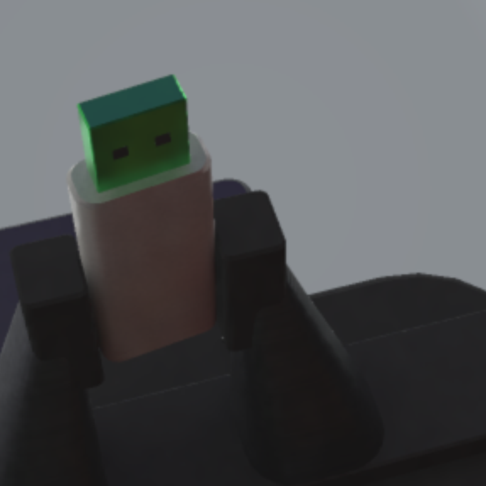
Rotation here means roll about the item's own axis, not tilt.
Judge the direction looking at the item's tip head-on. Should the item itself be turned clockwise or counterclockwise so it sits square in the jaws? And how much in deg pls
Clockwise, 7°
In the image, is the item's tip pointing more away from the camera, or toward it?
Toward
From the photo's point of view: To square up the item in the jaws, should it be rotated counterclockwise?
No
